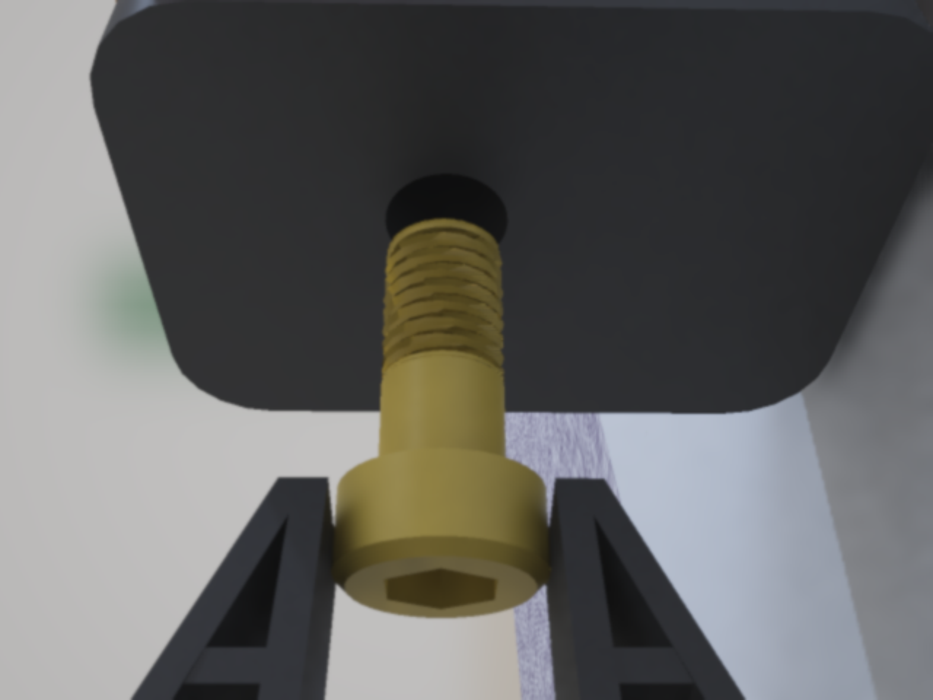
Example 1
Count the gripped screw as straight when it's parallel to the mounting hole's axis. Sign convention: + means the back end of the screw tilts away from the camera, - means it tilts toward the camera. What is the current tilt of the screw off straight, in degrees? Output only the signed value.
+9
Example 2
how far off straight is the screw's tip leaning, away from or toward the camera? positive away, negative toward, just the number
-9°
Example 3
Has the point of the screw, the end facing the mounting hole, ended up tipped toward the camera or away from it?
Toward the camera
